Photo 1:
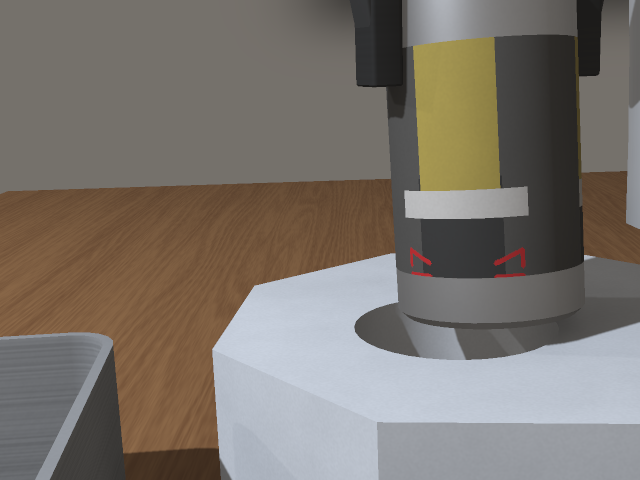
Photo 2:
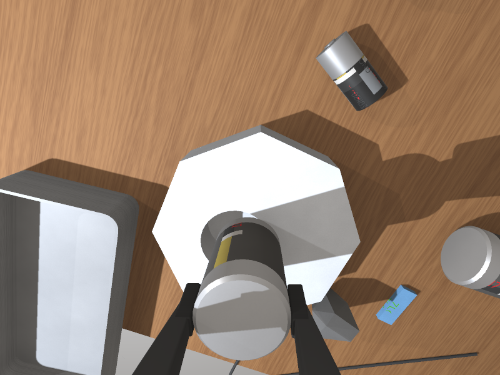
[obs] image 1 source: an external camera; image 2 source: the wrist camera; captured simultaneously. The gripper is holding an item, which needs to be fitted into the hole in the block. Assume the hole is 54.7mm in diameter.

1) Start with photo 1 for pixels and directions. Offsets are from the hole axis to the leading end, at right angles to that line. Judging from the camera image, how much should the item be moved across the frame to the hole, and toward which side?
9.5 mm toward the left
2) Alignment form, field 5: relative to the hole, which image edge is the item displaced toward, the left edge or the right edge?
Right edge
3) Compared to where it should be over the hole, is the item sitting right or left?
right
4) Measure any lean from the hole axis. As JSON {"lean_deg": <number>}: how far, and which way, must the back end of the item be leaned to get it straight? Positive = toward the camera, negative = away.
{"lean_deg": 4.7}
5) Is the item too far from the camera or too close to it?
Too far from the camera, by 3.6 mm.
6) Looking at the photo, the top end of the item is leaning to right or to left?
left
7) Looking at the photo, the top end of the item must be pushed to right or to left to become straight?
right
